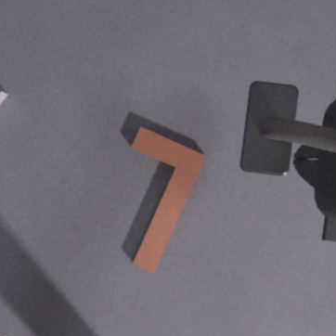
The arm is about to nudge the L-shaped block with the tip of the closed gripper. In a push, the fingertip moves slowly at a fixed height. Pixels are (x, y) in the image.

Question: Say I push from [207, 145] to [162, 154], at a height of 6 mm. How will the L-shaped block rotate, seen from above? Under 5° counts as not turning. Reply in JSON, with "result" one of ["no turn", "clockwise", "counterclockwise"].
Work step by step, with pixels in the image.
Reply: In the image, it goes mostly left.
The center of mass is at [166, 192].
The push's line passes above the center of mass.
Pushing left, above the center of mass, turns it counterclockwise.
Answer: {"result": "counterclockwise"}
